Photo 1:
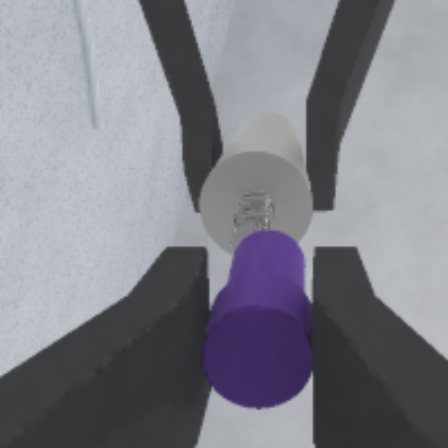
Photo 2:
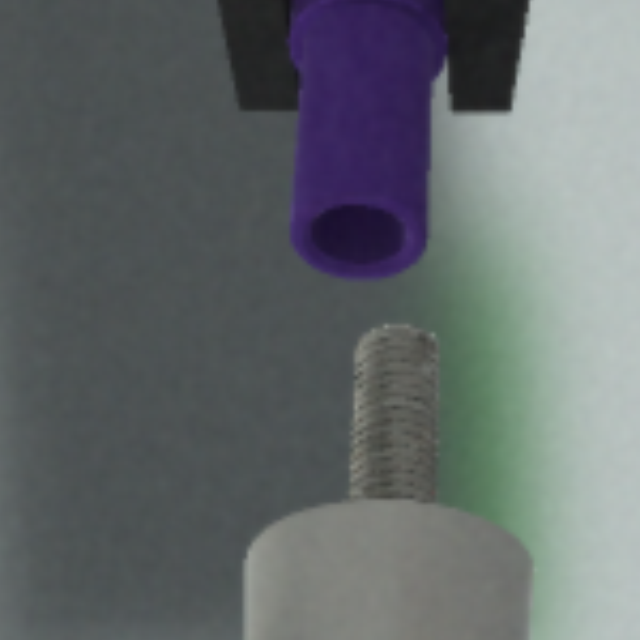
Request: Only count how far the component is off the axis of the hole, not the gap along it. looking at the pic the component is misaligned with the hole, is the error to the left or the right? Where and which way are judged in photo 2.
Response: to the right
